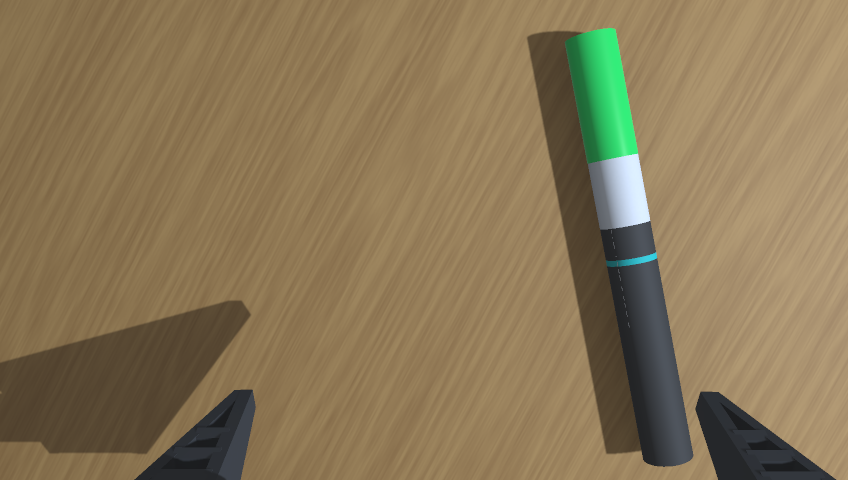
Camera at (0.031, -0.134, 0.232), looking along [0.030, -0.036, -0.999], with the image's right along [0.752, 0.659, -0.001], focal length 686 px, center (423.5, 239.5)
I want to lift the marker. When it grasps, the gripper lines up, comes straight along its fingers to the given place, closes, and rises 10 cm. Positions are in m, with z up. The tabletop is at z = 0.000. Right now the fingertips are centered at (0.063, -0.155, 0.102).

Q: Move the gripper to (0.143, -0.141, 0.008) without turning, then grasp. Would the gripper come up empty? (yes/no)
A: no

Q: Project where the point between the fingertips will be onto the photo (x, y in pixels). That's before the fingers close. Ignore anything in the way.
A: (664, 447)

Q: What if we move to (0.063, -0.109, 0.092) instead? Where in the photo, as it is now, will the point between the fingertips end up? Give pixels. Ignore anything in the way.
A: (621, 218)

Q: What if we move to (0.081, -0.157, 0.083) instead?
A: (527, 439)

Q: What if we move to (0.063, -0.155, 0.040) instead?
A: (460, 337)

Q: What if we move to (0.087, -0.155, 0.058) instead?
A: (534, 413)

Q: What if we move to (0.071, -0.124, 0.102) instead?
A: (616, 307)
